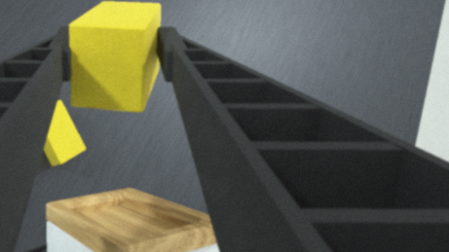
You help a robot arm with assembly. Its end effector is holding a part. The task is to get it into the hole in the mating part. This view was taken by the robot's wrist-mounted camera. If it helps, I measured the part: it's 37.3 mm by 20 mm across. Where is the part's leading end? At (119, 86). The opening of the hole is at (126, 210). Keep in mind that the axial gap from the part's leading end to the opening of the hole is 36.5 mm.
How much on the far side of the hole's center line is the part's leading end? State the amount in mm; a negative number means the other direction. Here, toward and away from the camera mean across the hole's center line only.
-0.1

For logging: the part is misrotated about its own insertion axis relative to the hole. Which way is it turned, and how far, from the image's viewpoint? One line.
clockwise 42 degrees

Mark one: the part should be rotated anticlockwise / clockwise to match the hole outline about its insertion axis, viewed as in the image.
anticlockwise

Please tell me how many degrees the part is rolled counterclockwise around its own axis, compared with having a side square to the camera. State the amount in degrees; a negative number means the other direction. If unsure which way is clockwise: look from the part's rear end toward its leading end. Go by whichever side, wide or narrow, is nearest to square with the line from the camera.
-11

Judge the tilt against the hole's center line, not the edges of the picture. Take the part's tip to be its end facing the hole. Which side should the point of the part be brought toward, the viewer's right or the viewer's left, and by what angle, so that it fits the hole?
The viewer's right, 3°

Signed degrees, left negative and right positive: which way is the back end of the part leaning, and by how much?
+3°

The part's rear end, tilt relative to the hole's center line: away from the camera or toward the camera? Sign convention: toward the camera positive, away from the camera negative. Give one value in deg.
20

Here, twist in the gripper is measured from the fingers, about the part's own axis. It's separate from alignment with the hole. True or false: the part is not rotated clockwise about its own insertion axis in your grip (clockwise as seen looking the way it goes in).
False

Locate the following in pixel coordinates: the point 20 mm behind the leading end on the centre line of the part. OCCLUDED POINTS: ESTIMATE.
(120, 22)

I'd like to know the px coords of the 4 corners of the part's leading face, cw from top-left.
(103, 66), (157, 69), (141, 112), (72, 106)

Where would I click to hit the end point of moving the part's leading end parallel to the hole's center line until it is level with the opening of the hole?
(125, 211)
